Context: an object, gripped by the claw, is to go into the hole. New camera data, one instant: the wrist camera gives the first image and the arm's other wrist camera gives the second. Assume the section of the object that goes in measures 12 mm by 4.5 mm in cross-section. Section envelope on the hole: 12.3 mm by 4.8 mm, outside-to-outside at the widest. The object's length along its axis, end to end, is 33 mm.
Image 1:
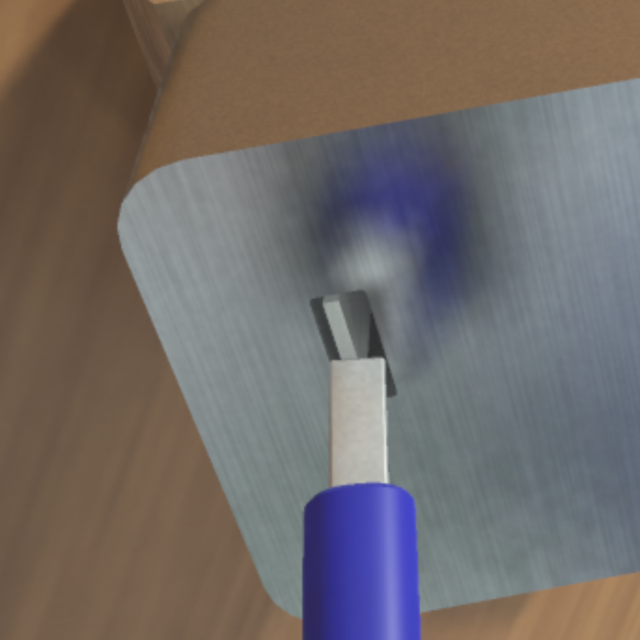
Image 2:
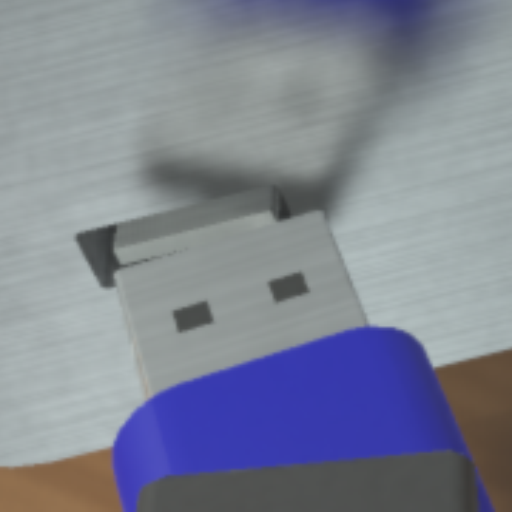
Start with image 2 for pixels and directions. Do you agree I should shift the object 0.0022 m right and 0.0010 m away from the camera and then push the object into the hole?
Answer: No. That move goes the wrong way. Swing the object's rear end 16° left and 7° away from the camera, pivoting on its tip. Turn it 12° counterclockwise, as seen from its rear end. Shift the object 0.0022 m left and 0.0010 m away from the camera. Then slide it straight in.
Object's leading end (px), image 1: (359, 393)
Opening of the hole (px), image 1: (354, 348)
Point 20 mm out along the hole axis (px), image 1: (339, 530)
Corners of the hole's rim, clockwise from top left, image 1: (308, 299), (365, 289), (398, 395), (344, 405)
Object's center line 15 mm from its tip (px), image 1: (362, 564)
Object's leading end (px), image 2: (224, 266)
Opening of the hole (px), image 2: (189, 237)
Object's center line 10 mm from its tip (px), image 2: (264, 385)
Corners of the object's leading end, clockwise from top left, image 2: (112, 268), (322, 205), (330, 264), (124, 328)
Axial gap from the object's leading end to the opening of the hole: 0.0030 m
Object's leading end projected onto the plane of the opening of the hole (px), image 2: (228, 227)
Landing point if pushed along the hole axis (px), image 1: (361, 369)
